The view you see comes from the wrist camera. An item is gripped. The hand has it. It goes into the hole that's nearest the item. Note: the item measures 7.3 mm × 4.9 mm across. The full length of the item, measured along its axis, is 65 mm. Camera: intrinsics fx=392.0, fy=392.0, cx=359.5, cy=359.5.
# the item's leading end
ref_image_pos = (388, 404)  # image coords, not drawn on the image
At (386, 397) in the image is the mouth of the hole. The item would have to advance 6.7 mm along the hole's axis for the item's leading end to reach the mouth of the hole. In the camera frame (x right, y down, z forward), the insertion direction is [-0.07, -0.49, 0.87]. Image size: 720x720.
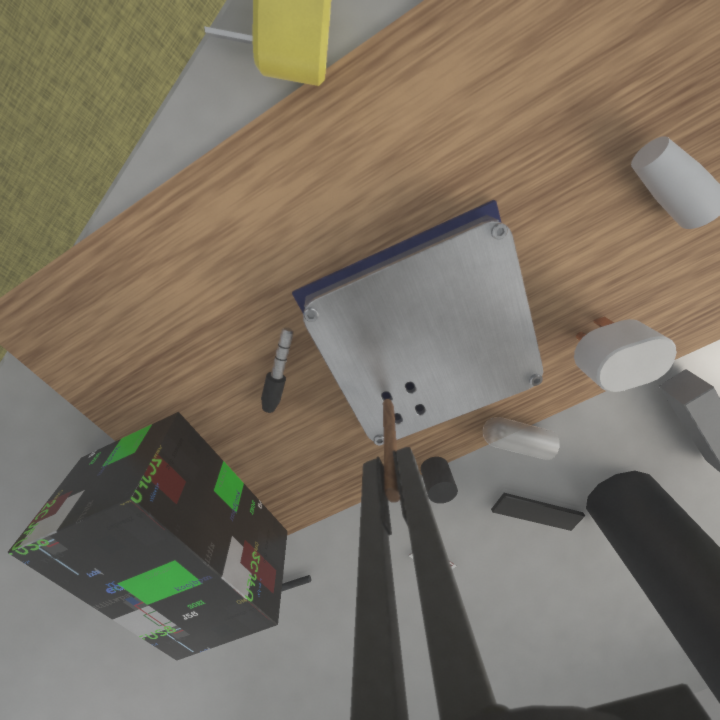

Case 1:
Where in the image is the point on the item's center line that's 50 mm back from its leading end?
(391, 468)

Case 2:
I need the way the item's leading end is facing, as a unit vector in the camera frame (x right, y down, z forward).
[0.04, -0.41, 0.91]

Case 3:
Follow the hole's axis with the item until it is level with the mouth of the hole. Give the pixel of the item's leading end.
(386, 397)

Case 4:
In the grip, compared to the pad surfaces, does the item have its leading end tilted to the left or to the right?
right

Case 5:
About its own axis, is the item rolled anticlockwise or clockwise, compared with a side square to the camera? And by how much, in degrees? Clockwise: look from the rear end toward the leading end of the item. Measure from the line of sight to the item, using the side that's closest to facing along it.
anticlockwise, 19 degrees

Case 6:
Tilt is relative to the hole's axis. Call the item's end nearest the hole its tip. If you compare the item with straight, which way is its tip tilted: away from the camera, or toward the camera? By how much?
Away from the camera, 6 degrees

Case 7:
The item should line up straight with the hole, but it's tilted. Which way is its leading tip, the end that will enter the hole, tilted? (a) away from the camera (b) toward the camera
a

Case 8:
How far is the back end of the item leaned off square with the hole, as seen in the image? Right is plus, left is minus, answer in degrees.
-5°

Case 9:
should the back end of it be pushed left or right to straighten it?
right
